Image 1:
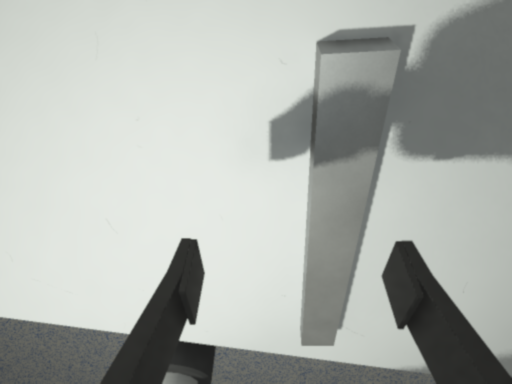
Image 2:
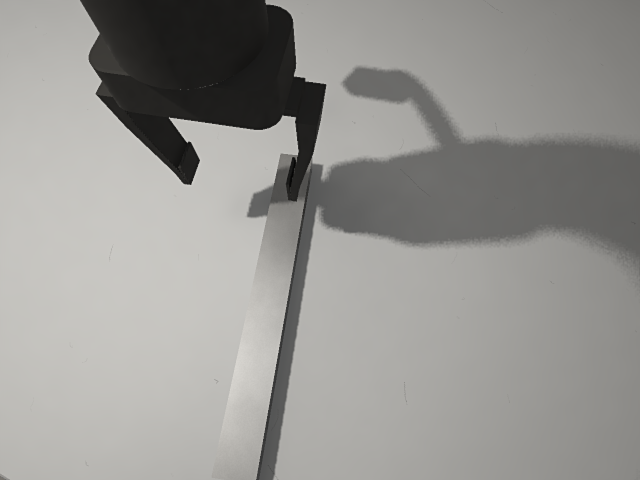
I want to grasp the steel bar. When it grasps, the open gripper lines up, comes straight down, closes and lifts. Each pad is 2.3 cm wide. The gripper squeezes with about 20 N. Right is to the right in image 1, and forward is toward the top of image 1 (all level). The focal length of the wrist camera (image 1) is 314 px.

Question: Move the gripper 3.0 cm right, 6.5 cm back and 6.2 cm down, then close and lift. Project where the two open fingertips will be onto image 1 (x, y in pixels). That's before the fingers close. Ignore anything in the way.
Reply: (269, 243) and (380, 244)

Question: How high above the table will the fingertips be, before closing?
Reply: 0.6 cm

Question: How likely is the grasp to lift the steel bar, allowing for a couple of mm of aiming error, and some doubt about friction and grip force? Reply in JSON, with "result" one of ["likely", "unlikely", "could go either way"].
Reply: {"result": "likely"}

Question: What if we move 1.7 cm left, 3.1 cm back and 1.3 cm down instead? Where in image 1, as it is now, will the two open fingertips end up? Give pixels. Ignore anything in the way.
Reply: (180, 272) and (329, 274)

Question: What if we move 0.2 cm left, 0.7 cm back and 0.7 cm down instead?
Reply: (202, 253) and (374, 255)

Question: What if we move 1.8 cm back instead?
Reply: (206, 281) and (376, 283)

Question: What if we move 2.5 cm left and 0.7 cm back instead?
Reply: (146, 264) and (324, 266)

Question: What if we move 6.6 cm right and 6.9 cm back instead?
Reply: (333, 336) and (474, 339)

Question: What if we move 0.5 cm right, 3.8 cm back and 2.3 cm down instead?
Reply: (225, 265) and (364, 267)

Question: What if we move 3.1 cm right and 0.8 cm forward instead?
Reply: (276, 246) and (473, 248)
